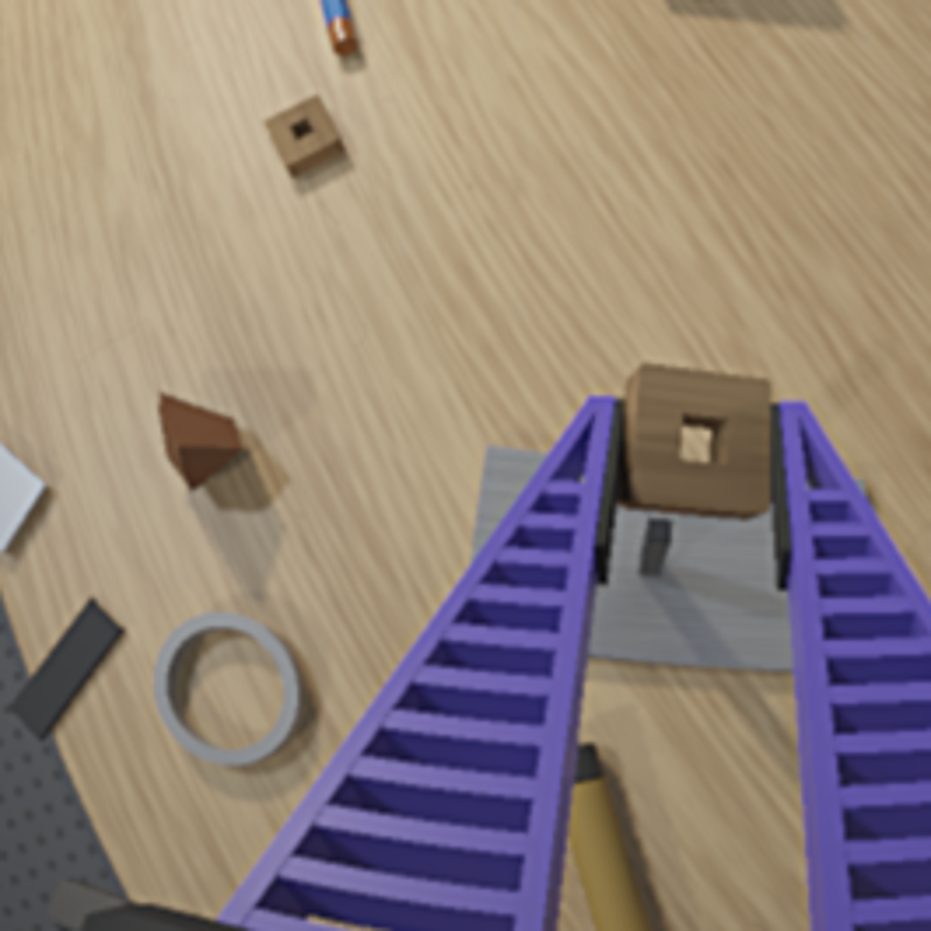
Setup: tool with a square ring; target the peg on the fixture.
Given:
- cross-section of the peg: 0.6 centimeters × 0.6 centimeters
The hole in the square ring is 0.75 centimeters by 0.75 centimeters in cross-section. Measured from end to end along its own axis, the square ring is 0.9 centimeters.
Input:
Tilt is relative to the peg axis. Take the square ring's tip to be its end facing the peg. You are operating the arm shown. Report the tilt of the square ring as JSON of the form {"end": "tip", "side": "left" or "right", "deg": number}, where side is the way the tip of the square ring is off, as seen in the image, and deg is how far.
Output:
{"end": "tip", "side": "left", "deg": 13}
